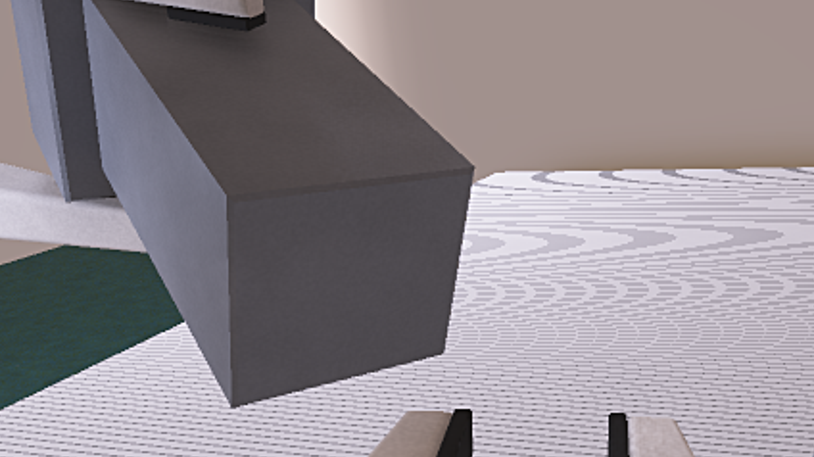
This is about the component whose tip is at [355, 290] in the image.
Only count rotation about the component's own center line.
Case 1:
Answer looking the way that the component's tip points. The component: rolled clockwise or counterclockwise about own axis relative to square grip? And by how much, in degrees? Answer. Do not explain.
Counterclockwise, 6 deg

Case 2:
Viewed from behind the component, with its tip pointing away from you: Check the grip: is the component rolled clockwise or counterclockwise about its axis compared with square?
Counterclockwise

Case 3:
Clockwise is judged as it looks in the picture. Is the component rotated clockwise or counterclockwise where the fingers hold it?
Clockwise
